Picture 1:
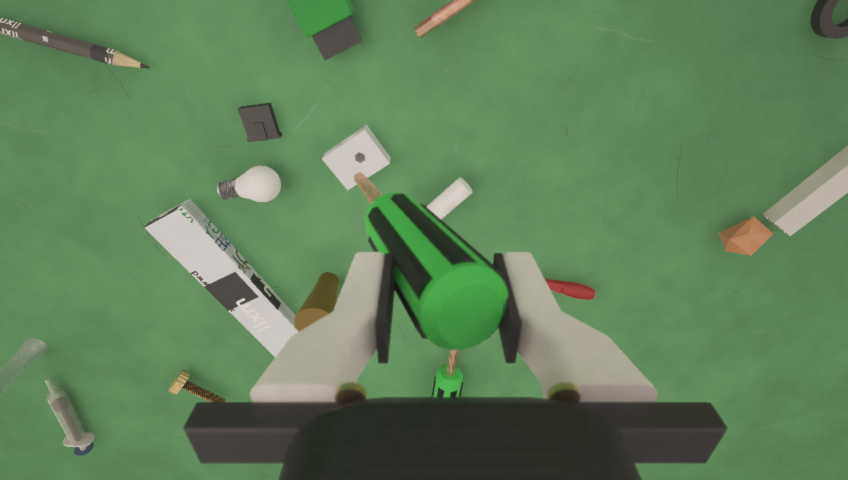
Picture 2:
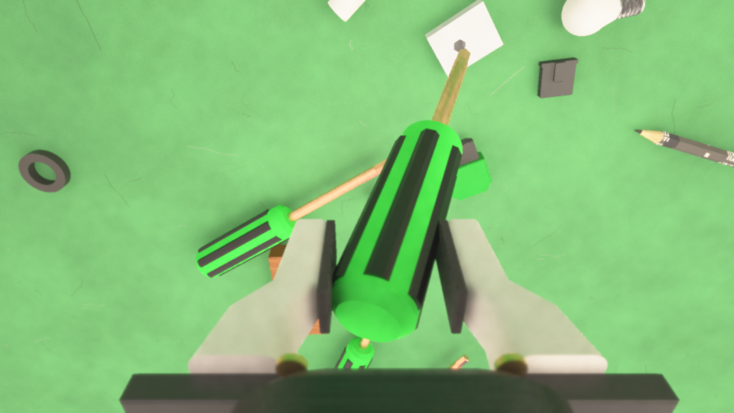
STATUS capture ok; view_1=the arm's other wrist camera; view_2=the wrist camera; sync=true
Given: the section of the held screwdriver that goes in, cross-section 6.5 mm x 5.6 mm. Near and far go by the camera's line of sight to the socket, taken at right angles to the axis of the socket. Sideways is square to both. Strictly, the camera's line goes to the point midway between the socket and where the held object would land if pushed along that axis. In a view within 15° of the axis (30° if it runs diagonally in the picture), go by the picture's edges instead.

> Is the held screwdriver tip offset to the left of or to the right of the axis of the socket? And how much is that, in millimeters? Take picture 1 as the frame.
right, 3.0 mm

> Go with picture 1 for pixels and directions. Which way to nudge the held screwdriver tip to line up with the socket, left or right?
left

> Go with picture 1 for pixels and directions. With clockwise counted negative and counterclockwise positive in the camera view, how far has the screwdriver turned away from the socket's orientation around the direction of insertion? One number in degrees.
-14°

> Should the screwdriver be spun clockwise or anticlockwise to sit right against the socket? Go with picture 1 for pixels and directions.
anticlockwise

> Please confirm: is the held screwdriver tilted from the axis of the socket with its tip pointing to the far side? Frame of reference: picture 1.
yes

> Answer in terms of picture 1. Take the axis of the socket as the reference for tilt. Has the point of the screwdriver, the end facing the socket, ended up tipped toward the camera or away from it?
Away from it

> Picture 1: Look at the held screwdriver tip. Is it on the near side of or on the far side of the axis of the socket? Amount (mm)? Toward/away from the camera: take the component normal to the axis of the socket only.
far side, 0.4 mm
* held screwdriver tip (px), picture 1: (359, 177)
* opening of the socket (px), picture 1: (359, 157)
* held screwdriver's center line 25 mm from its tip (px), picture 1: (367, 187)
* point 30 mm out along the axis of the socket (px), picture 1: (352, 178)
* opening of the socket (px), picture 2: (459, 46)
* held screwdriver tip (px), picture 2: (464, 54)
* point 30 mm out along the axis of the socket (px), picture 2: (471, 60)
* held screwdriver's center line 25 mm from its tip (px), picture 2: (455, 78)
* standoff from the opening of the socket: 25.6 mm
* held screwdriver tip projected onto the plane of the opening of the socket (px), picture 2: (454, 43)
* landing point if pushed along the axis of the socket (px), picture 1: (364, 160)
